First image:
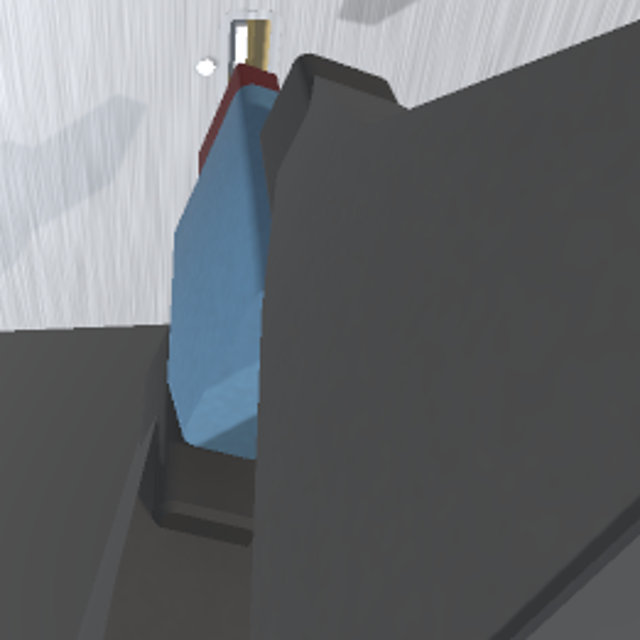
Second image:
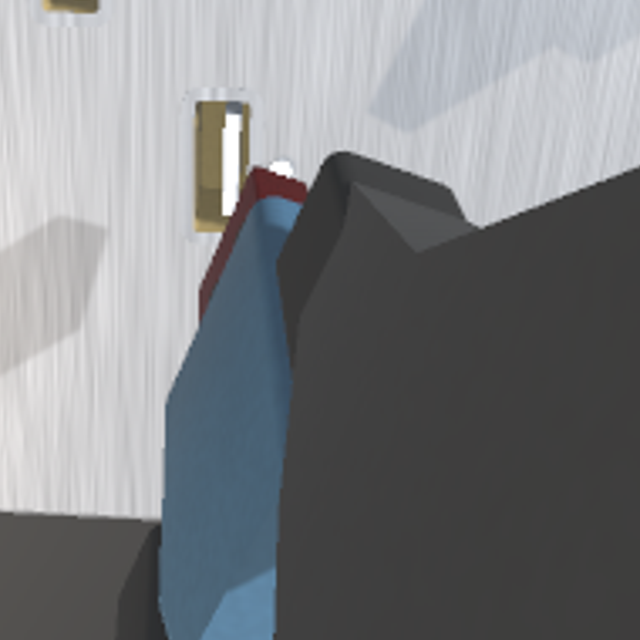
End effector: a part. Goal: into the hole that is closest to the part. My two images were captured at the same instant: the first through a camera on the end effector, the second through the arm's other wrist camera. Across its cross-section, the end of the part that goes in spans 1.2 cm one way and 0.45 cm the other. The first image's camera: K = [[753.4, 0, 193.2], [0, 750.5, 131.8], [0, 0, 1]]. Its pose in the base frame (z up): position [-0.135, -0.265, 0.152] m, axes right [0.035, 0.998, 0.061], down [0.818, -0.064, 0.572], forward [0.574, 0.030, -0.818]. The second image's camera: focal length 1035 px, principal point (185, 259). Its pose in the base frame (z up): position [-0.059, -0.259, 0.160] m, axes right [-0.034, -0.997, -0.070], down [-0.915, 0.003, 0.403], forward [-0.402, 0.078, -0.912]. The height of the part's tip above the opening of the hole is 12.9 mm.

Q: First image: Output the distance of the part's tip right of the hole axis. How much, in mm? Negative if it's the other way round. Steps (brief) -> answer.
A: Tip at (236, 115), hole at (248, 64)
Gap along the axis ≈ 12.9 mm
Pushed straight in, it lands at (225, 56)
Its miss has a component of 20.6 px left
Scale that way ≈ 8.23 px/mm
Offset = 20.6 / 8.23 = 2.5 mm
=> -2.5
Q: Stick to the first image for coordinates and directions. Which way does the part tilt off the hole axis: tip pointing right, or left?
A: Right
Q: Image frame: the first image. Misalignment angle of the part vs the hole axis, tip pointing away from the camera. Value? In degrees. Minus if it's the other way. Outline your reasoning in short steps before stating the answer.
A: If it were straight, the part would be seen about 34° from end-on
It's seen about 28° from end-on
Its back end leans 34 - 28 = 6° towards the camera, so its tip points away from the camera
=> 6
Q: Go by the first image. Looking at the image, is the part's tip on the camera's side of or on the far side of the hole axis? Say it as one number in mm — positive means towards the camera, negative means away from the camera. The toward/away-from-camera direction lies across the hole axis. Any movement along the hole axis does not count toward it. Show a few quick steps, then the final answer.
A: The first image: tip at (236, 115), hole at (248, 64)
The second image: tip at (250, 238), hole at (220, 168)
Let g be the gap along the axis, d the offset away from the first image's camera, and s the offset to the right in the first image
s ≈ -2.5 mm
In the first image it looks 4.9 mm out along the axis: 0.51 g + 0.86 d + 0.02 s = 4.9
In the second image it looks 5.1 mm out along the axis: 0.32 g - 0.9 d + 0.29 s = 5.1
Solving: g = 12.9 mm, d = -1.9 mm
=> 1.9
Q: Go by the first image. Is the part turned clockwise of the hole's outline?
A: Yes.
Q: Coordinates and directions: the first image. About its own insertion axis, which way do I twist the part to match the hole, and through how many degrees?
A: Counterclockwise, through 20 degrees.
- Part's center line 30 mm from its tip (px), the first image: (255, 308)
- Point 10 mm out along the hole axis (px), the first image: (259, 109)
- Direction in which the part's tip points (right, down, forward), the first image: [0.00, -0.49, 0.87]
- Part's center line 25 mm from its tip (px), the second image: (273, 444)
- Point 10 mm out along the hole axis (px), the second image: (216, 208)
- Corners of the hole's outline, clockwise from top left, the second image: (194, 100), (250, 101), (245, 233), (192, 231)
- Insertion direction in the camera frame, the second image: [0.07, -0.40, 0.91]
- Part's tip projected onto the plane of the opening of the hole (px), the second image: (252, 183)
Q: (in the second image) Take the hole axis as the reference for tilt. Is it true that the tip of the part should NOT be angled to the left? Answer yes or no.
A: yes
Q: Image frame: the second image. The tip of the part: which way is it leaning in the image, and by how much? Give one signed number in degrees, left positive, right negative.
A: 4°
